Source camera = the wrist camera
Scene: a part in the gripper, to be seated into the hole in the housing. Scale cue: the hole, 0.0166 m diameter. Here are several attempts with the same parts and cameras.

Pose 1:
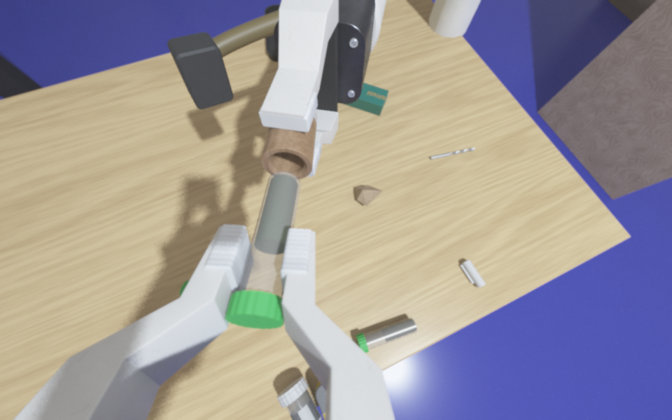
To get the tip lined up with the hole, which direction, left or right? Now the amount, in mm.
0 mm
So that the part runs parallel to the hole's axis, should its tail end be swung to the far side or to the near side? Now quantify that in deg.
Far side, 6.8°
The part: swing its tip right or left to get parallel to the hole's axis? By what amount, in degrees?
Left, 2.4°
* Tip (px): (284, 181)
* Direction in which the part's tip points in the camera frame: [0.04, -0.80, 0.60]

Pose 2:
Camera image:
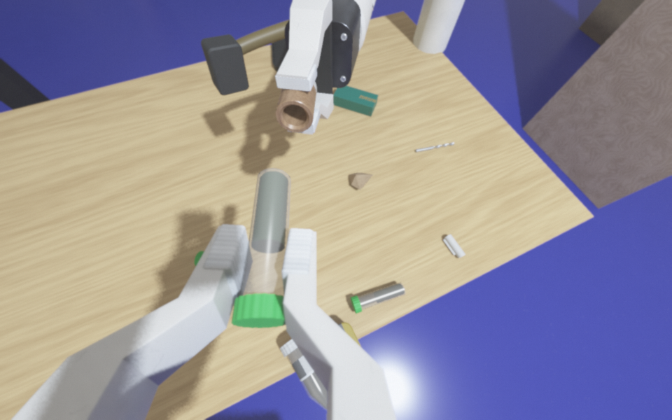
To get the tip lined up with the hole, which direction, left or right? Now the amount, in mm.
Right, 4 mm
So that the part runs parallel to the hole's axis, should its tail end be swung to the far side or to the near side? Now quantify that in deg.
Near side, 0.1°
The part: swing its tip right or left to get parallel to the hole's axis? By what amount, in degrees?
Right, 5.0°
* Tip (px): (274, 178)
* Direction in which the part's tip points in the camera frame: [-0.05, -0.84, 0.54]

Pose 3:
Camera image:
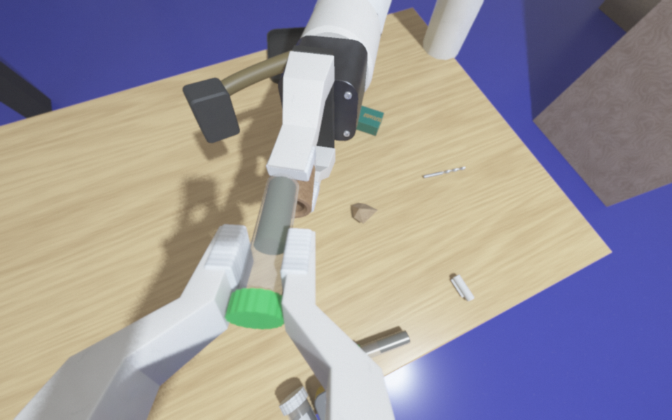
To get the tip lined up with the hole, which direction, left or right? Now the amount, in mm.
Right, 5 mm
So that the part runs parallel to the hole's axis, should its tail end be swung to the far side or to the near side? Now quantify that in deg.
Far side, 9.2°
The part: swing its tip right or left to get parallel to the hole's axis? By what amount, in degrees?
Left, 1.5°
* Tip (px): (283, 183)
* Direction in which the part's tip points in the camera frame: [0.02, -0.77, 0.63]

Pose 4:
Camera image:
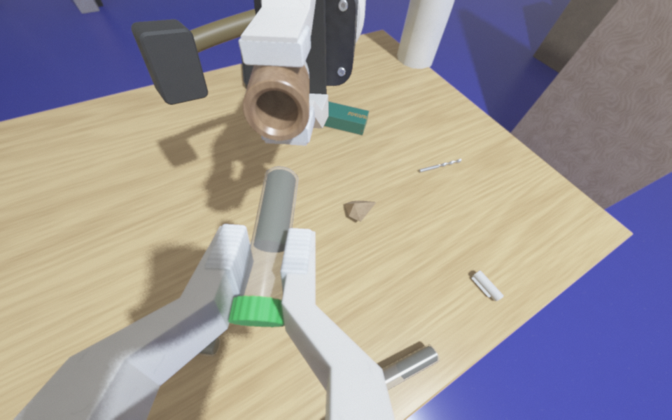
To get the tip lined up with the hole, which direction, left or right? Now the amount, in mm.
Left, 5 mm
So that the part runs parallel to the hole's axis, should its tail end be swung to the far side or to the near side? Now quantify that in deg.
Near side, 11.3°
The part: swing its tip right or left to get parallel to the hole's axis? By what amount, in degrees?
Left, 3.3°
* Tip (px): (282, 175)
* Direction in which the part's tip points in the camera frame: [0.03, -0.86, 0.50]

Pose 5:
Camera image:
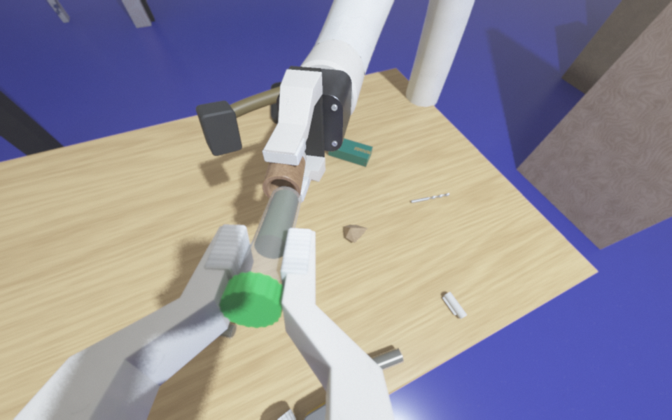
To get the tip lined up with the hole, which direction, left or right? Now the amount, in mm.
Left, 4 mm
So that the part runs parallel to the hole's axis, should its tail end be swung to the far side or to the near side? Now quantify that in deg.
Far side, 12.4°
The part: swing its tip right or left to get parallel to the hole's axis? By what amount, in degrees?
Left, 3.5°
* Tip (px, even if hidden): (286, 198)
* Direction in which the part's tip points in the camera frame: [0.02, -0.58, 0.81]

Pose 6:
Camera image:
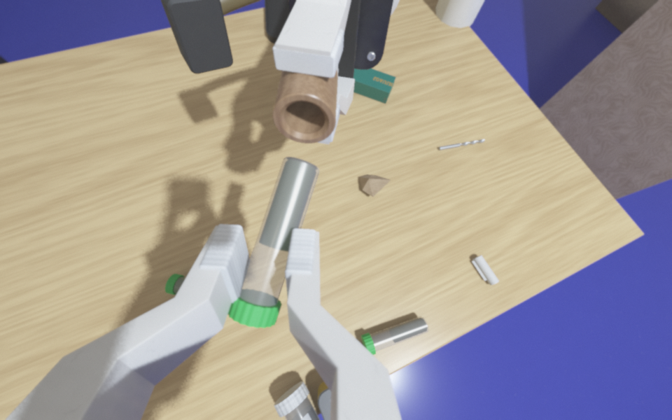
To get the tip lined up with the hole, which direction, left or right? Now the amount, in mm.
Left, 1 mm
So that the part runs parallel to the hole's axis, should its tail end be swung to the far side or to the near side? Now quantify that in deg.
Near side, 28.0°
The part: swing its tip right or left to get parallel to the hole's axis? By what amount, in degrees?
Left, 10.7°
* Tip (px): (302, 163)
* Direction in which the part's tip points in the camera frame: [0.30, -0.95, 0.07]

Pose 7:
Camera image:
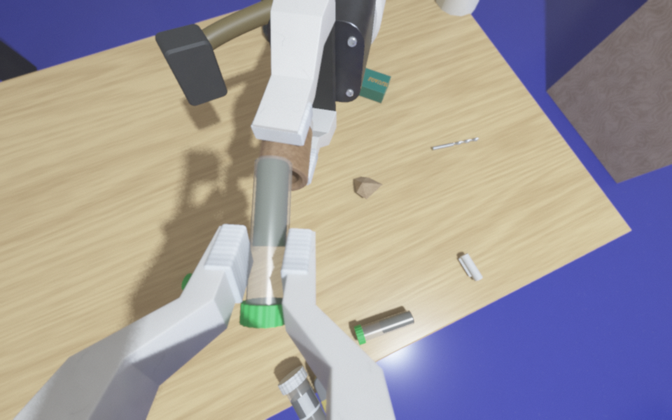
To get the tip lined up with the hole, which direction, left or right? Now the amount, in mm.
Right, 5 mm
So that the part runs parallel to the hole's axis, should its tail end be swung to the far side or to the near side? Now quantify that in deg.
Near side, 15.2°
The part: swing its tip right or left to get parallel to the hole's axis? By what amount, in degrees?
Right, 5.8°
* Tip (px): (273, 161)
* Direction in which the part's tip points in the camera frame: [0.01, -0.99, 0.15]

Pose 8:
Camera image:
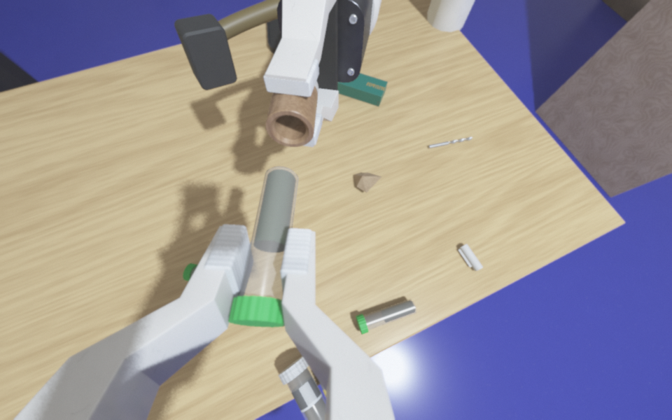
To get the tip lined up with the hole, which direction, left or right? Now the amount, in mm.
0 mm
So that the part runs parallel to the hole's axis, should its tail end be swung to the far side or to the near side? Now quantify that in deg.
0.0°
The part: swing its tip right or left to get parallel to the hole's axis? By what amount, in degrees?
0.0°
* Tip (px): (282, 175)
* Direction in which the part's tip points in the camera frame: [0.03, -0.86, 0.50]
